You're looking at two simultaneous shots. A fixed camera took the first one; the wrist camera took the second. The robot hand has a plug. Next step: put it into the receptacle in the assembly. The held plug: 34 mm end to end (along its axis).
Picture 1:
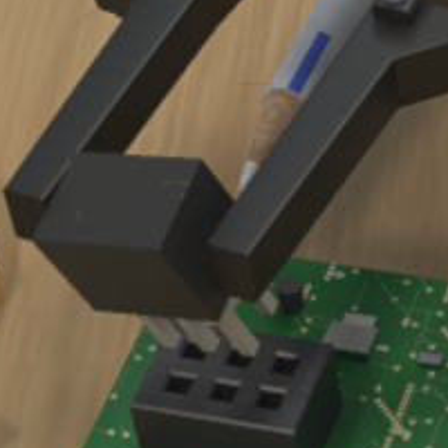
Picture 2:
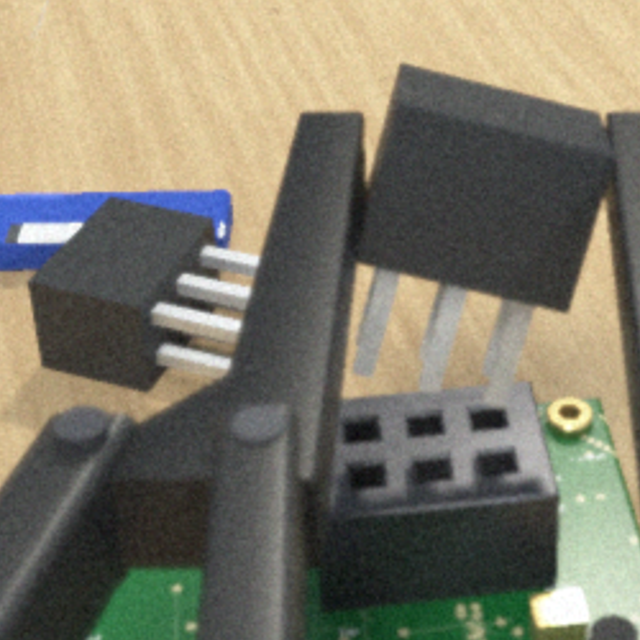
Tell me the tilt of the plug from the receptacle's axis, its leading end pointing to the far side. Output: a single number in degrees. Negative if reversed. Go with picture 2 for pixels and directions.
-15
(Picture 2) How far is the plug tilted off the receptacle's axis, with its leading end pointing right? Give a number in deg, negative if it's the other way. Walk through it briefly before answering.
Leading end at (428,372)
30 mm back along its center line: (494,140)
If it were straight, that would be at (424,161)
The difference has a component of 71.6 px right
At about 8.83 px/mm, that's 71.6 / 8.83 = 8.1 mm
Its rear end leans asin(8.1 / 30) = 16° that way, so its leading end points left
So: -16
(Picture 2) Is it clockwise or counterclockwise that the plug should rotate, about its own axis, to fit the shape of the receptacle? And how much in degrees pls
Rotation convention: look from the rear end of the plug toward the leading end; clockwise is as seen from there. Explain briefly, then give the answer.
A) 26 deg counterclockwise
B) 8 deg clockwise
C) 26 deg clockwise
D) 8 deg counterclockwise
Across its leading end, its midline runs from (354,354) to (502,389)
Matched to the receptacle, that would run from (354,359) to (501,384)
So it's rolled about 8° clockwise
So: D
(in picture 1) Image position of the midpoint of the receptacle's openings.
(231,373)
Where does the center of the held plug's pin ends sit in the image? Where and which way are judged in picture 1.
(220,324)
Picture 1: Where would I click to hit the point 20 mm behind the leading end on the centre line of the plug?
(160,253)
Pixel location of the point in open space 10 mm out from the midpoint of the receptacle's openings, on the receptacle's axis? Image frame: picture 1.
(223,330)
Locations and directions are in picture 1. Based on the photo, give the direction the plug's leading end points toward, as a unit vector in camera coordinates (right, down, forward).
[0.42, 0.45, 0.78]
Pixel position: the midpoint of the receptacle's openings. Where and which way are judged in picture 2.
(428,445)
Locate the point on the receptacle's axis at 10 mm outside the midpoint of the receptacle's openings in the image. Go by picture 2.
(427,382)
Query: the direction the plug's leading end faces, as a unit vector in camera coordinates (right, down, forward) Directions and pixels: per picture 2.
[-0.26, 0.94, 0.24]
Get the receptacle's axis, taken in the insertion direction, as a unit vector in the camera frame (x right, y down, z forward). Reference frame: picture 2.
[0.00, 0.87, 0.49]
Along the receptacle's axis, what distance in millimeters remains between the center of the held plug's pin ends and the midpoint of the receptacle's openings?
11.4 mm
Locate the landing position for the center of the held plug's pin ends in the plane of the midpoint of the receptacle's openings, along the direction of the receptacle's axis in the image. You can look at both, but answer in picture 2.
(430,444)
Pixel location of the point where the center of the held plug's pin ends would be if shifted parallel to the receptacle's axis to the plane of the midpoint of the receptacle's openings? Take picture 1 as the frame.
(230,373)
